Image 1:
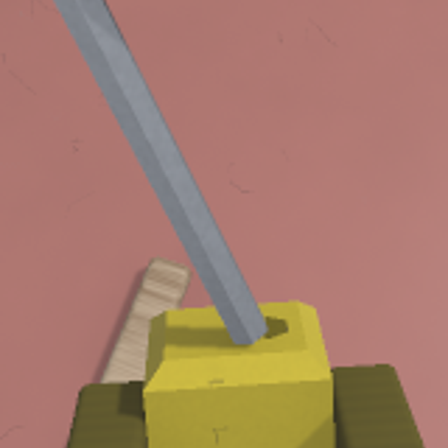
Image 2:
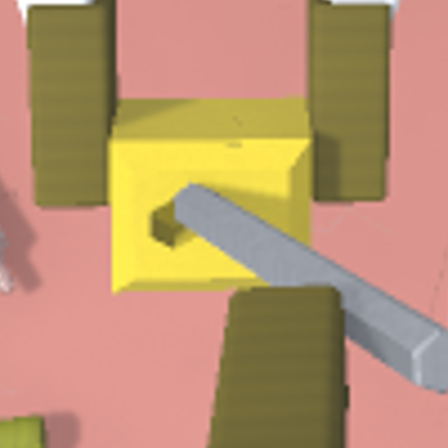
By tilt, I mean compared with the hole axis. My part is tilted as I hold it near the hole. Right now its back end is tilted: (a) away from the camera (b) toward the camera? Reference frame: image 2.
b
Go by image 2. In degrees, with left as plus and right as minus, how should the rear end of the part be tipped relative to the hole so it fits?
+18°
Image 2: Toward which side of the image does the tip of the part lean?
Left
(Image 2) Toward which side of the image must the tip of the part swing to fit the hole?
Right
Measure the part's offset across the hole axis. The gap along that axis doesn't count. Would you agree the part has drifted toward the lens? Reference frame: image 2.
Yes
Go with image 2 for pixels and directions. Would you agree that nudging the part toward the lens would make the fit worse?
Yes
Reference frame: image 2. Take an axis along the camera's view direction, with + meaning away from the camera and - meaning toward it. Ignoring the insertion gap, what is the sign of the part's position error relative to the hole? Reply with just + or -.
-
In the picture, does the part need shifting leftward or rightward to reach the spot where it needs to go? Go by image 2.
It needs shifting leftward.
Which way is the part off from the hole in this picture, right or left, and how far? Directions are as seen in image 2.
Right, 1.7 mm
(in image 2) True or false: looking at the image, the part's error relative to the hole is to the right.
True
